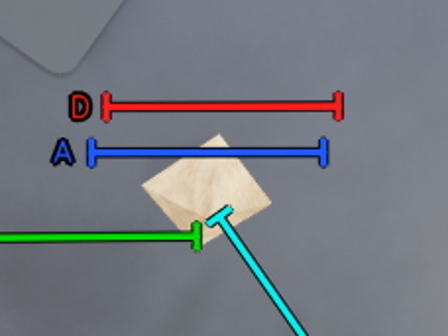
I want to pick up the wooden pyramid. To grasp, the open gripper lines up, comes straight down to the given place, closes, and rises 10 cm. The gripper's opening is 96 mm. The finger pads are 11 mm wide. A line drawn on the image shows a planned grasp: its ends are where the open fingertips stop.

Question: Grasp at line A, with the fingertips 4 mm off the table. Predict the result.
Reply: It slips out of the fingers as they lift.
